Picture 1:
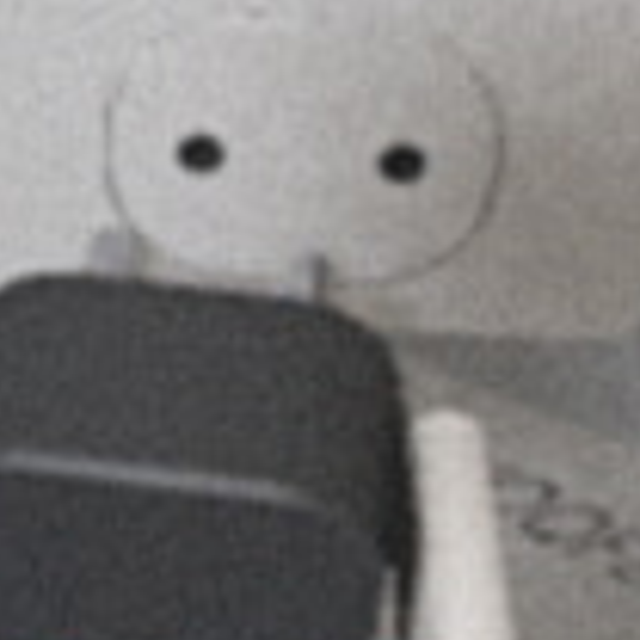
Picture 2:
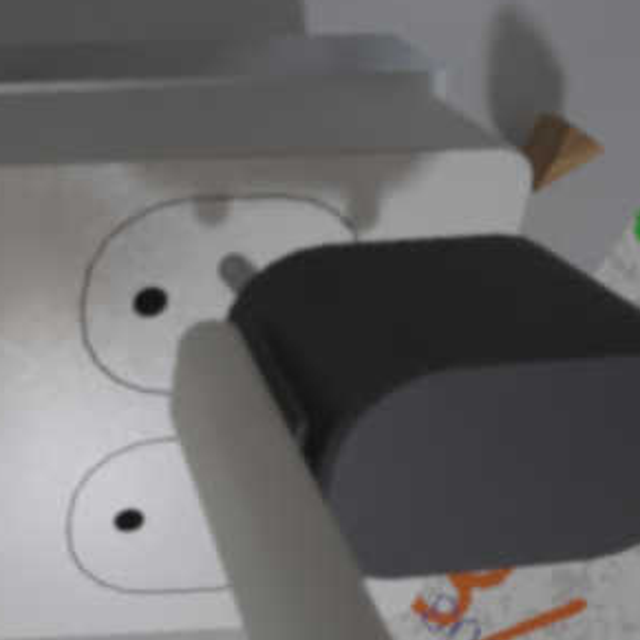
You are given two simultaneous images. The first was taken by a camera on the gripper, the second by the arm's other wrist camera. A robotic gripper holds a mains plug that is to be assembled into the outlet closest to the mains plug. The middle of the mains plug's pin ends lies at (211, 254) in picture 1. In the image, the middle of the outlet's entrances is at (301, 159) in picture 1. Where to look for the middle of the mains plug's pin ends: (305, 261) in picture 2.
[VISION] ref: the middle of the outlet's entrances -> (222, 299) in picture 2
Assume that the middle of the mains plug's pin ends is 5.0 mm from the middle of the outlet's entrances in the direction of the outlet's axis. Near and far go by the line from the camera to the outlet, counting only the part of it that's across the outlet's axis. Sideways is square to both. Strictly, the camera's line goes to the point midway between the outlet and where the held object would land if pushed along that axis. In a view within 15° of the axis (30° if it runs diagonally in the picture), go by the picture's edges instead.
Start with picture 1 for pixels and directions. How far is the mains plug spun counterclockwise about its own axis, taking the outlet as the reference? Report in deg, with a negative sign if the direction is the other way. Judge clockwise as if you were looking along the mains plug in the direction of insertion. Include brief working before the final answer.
Across its leading end, its midline runs from (91, 239) to (332, 268)
Matched to the outlet, that would run from (91, 241) to (333, 266)
So it's rolled about 1° clockwise
So: -1

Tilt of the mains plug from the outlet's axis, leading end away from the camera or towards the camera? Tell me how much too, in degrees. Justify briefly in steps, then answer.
Leading end at (211, 254)
30 mm back along its center line: (162, 475)
If it were straight, that would be at (192, 470)
The difference has a component of 7.7 px away from the camera
At about 8.75 px/mm, that's 7.7 / 8.75 = 0.9 mm
Its back end leans asin(0.9 / 30) = 2° that way, so its leading end points towards the camera
So: 2 degrees towards

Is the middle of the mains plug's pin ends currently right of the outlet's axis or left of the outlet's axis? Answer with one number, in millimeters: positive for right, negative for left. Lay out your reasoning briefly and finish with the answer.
Leading end at (211, 254), outlet at (301, 159)
Gap along the axis ≈ 5.0 mm
Pushed straight in, it lands at (214, 222)
Its miss has a component of 83.5 px left
Scale that way ≈ 10.47 px/mm
Offset = 83.5 / 10.47 = 8.0 mm
So: -8.0

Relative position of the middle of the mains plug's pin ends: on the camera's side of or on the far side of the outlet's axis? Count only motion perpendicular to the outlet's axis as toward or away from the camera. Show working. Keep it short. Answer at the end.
Picture 1: leading end at (211, 254), outlet at (301, 159)
Picture 2: leading end at (305, 261), outlet at (222, 299)
Let g be the gap along the axis, d the offset away from picture 1's camera, and s the offset to the right in picture 1
s ≈ -8.0 mm
In picture 1 it looks 9.2 mm out along the axis: 0.56 g + 0.83 d + 0.03 s = 9.2
In picture 2 it looks 1.0 mm out along the axis: 0.58 g - 0.69 d - 0.44 s = 1.0
Solving: g = 5.1 mm, d = 7.9 mm
So: far side

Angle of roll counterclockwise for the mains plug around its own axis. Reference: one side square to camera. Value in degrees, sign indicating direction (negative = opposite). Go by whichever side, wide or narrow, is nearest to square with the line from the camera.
7

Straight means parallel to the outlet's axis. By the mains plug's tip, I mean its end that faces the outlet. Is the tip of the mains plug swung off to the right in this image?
Yes.

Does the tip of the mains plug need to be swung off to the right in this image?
No.
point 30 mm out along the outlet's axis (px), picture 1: (295, 363)
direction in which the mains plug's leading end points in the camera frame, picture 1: [0.15, -0.65, 0.75]
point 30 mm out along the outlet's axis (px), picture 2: (308, 440)
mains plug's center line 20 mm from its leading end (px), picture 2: (392, 343)
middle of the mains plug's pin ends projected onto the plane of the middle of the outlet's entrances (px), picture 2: (291, 243)
